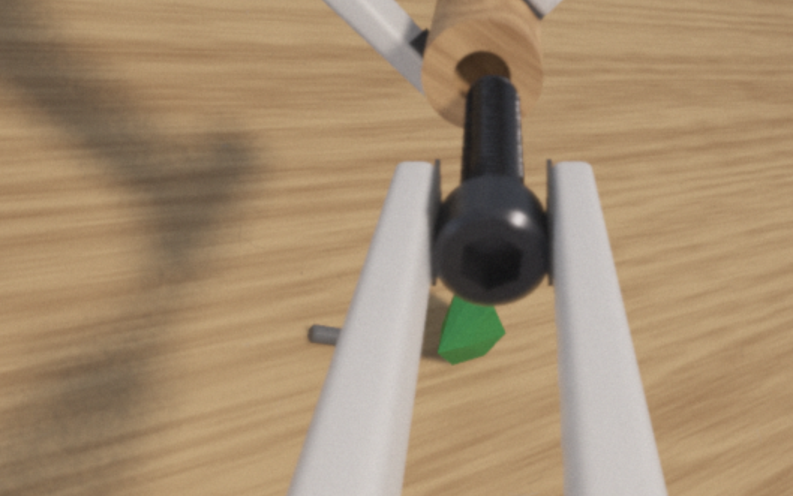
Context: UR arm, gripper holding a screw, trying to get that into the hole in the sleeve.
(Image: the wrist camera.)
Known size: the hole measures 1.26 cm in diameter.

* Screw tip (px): (492, 99)
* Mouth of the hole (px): (482, 77)
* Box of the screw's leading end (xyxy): [466, 74, 519, 123]
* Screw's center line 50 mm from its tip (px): (492, 214)
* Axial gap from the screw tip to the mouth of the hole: 0.4 mm
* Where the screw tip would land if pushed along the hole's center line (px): (492, 98)
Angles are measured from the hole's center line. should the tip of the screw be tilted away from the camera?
no
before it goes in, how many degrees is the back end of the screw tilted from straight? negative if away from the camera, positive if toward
+2°
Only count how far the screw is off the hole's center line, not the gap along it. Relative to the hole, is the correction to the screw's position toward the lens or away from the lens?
Toward the lens
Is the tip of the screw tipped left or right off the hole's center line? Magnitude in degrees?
Left, 1°
